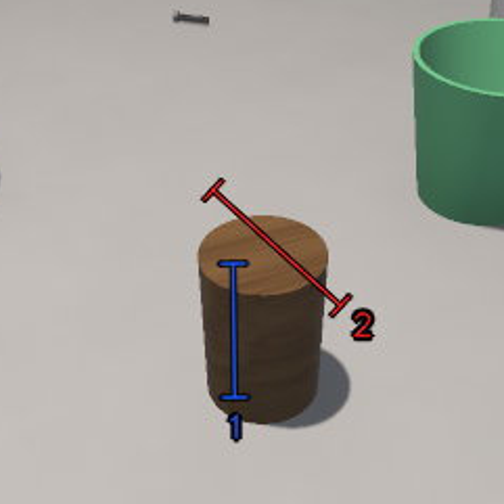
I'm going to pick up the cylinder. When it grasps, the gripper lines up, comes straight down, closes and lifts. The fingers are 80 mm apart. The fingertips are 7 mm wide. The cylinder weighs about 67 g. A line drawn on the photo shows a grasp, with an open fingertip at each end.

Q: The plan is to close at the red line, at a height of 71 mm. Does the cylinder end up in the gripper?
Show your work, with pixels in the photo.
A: Open fingertips: [212, 190] and [340, 305]
Way in: clear.
Between the pads: nothing. They close 4 mm short of it.
Answer: No.
